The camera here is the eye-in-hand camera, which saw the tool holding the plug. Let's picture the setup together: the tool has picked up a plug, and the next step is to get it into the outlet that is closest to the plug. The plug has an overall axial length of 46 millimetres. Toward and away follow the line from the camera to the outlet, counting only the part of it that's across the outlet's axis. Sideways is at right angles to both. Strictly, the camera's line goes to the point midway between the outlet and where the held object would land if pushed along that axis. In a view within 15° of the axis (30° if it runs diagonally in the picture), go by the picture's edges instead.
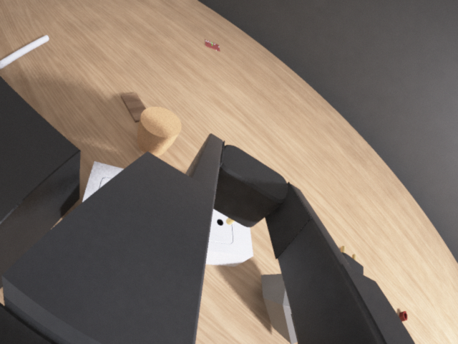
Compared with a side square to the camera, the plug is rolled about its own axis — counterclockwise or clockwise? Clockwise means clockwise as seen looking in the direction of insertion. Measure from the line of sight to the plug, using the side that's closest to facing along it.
counterclockwise
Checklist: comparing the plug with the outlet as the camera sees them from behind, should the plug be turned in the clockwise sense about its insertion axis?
No
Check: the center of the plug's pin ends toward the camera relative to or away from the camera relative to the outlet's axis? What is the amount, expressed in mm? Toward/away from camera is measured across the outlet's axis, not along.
2.0 mm toward
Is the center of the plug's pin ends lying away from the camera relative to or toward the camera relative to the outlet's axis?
toward
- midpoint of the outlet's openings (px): (207, 219)
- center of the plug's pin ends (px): (215, 214)
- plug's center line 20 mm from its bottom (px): (230, 198)
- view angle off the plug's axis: 38.2°
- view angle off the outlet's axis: 36.1°
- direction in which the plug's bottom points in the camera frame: [-0.47, 0.57, 0.68]
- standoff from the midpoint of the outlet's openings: 12.5 mm
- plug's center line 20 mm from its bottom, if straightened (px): (230, 198)
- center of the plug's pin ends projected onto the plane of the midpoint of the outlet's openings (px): (206, 223)
